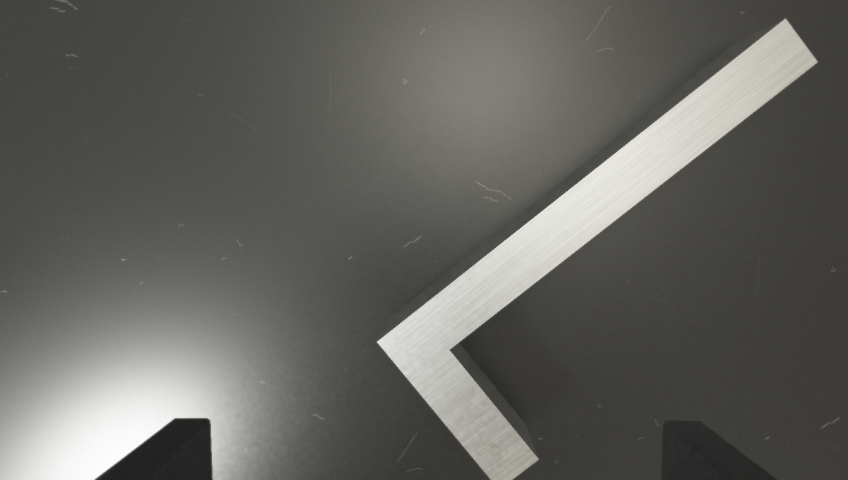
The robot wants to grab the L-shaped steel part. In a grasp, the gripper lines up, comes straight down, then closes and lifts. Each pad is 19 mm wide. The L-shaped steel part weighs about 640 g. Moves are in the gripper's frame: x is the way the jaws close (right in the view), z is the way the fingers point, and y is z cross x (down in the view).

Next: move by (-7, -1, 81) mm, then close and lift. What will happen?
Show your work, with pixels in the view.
Open fingertips: (284, 346) and (541, 347)
Their height above the table: 16 mm
Way in: clear.
The fingers overlap it by 11 mm from their tips.
Width at the pads: 30 mm
Once gripped, the pads press on it about 20° from head-on.
Weight: about 640 g
Center of mass: (554, 251), 51 mm horizontally from the middle of where it's gripped
The pads can hold that.
Answer: It's held firmly, and lifts cleanly.
